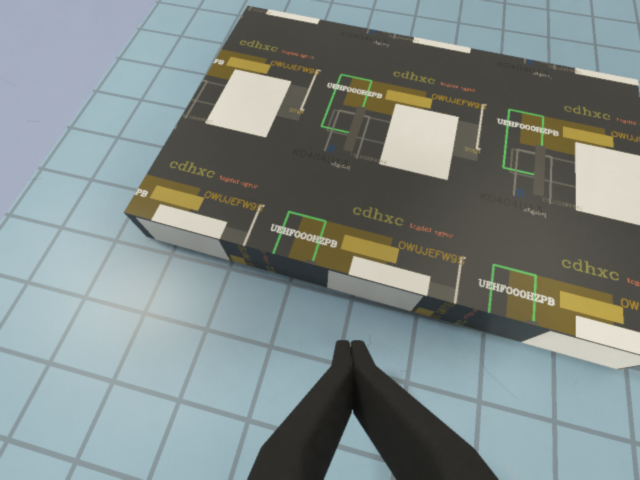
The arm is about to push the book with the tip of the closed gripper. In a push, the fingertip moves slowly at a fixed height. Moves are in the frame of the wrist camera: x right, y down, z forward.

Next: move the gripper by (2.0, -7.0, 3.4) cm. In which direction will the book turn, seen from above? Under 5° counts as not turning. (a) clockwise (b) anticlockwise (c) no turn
c

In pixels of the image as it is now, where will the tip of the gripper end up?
(390, 176)
